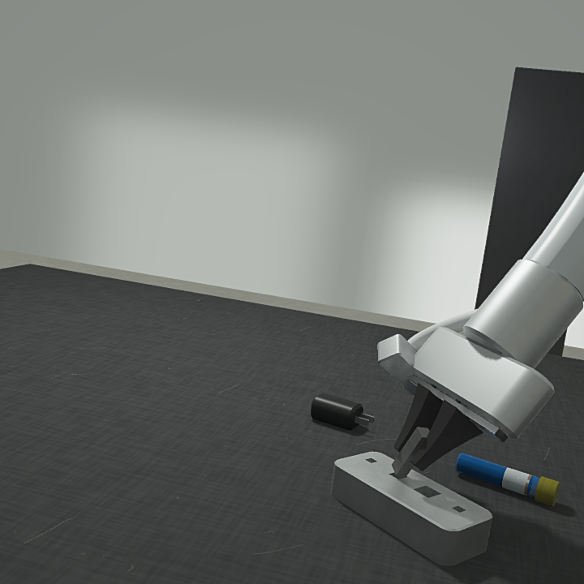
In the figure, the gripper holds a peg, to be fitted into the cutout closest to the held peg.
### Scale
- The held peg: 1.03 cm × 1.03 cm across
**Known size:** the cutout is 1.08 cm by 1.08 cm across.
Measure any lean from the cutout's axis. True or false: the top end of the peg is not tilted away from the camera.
True
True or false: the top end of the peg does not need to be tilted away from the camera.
False
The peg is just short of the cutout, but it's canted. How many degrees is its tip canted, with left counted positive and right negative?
+20°
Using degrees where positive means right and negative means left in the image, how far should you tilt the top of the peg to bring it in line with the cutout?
-20°
